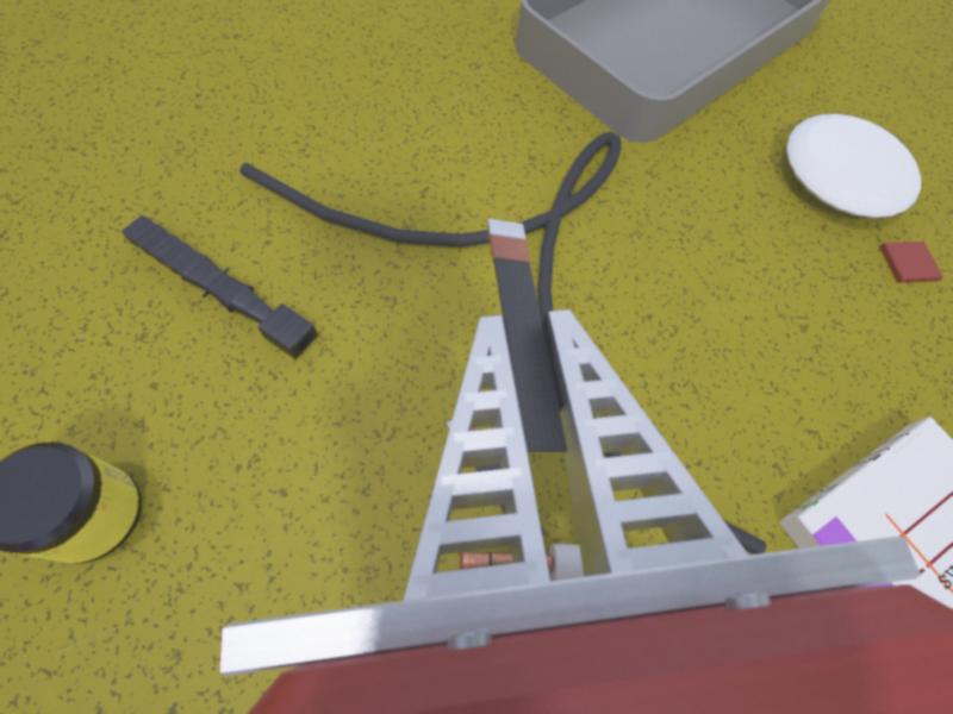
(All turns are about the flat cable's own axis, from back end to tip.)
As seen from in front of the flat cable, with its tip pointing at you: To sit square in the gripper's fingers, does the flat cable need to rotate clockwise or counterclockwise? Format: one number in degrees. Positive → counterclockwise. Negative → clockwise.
-18
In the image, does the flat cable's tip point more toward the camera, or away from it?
Away
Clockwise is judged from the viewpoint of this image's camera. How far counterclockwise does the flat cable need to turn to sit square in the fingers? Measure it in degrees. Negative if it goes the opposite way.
18
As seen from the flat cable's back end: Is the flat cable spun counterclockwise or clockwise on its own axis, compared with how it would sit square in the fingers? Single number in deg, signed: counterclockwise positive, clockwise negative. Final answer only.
-18
